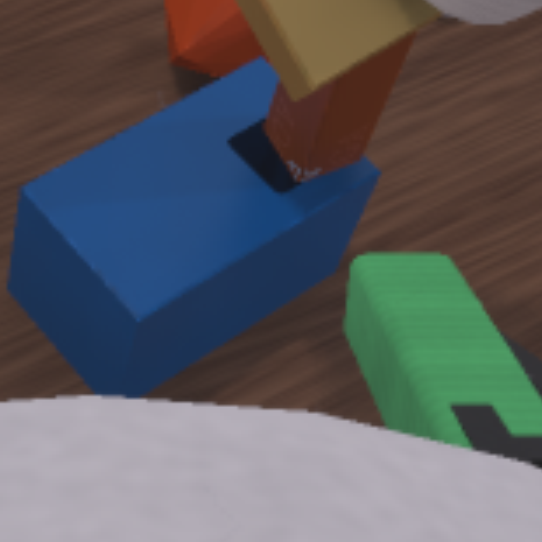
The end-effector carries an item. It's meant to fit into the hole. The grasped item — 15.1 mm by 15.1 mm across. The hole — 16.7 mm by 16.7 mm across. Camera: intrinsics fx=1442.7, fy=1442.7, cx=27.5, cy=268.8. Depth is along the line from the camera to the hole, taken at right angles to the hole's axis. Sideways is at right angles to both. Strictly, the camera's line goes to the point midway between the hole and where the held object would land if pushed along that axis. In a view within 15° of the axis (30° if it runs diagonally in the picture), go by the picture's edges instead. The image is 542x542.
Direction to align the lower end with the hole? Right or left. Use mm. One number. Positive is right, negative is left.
-5
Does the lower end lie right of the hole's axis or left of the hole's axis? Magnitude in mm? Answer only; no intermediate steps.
5 mm right
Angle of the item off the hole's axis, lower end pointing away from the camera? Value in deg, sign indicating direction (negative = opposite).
5.2
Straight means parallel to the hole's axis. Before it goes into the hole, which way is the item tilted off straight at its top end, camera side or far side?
Camera side
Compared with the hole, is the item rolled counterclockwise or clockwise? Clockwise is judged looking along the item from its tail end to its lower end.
clockwise
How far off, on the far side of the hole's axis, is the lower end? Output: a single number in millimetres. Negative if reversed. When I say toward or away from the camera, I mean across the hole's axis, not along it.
3
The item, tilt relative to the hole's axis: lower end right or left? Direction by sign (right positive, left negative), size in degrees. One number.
0.4
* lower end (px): [311, 143]
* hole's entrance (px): [282, 150]
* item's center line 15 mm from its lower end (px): [328, 99]
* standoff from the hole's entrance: 1 mm
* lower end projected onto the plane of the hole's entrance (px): [310, 146]
